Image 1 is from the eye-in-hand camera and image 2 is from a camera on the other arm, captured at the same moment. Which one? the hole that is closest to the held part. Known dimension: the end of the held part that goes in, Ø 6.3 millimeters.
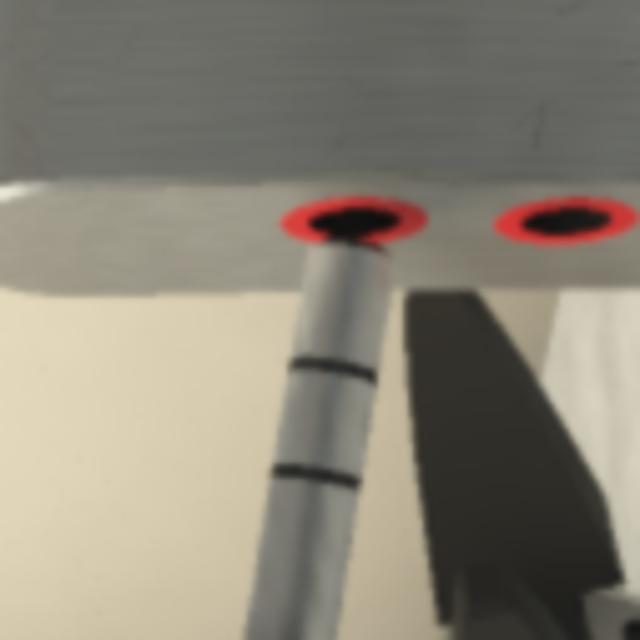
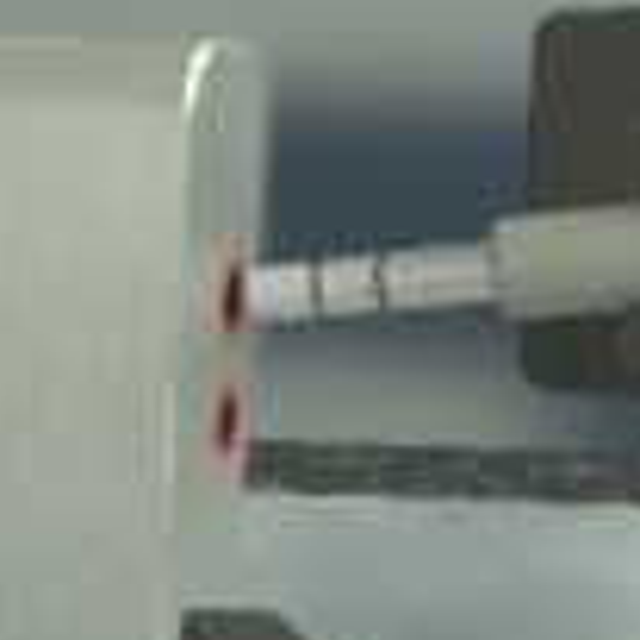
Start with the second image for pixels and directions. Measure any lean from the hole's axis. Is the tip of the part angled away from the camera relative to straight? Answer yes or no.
yes

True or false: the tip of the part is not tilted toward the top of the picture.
True

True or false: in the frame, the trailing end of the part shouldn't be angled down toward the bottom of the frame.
False
